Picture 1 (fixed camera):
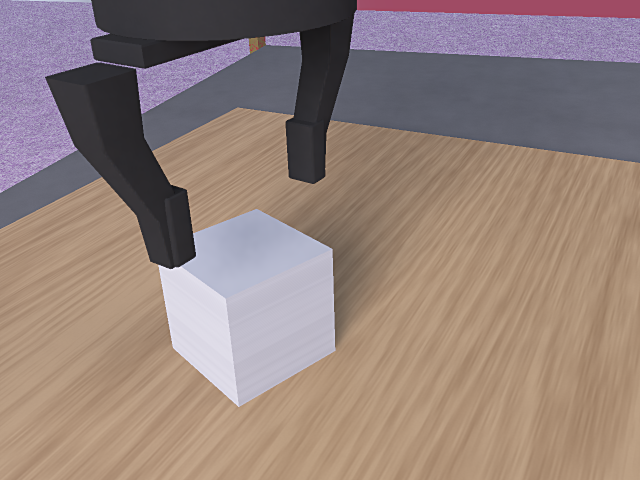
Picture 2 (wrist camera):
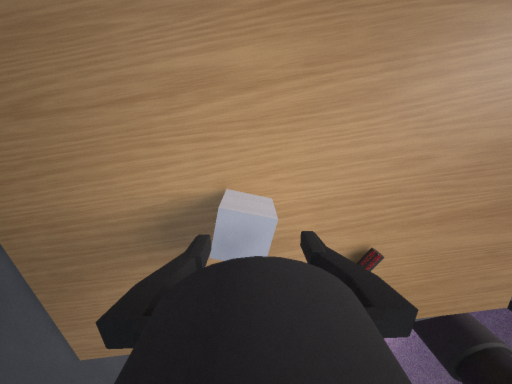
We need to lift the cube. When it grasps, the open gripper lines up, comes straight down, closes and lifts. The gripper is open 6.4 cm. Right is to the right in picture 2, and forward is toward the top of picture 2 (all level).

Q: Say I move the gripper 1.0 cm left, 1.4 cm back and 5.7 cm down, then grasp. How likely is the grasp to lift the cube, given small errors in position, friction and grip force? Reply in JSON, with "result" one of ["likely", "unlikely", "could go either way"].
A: {"result": "likely"}

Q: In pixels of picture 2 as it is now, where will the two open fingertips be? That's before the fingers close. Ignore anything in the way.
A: (214, 222) and (276, 220)

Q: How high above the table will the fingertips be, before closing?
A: 1.8 cm

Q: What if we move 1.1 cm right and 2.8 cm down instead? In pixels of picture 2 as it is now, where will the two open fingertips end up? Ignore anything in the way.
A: (230, 223) and (304, 220)

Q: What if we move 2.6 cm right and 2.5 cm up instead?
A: (246, 265) and (354, 261)
